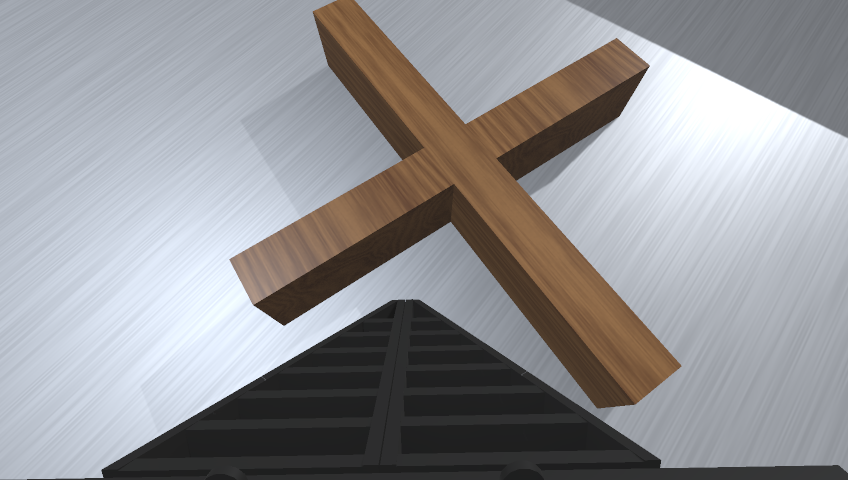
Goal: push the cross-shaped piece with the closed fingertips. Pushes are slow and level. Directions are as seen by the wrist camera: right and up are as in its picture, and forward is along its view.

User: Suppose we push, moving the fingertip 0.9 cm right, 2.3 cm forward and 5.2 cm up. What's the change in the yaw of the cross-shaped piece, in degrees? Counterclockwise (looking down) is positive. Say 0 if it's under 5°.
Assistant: -14

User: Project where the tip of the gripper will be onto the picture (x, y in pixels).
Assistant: [434, 149]

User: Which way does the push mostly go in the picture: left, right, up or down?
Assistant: up

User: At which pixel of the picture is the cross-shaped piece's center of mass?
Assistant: [457, 175]

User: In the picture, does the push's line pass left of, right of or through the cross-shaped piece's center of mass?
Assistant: Left of it

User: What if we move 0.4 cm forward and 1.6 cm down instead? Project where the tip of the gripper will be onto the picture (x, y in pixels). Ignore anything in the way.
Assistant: [406, 365]

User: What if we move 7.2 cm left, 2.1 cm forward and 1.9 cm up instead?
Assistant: [196, 247]

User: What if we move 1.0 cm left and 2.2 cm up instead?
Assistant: [372, 236]
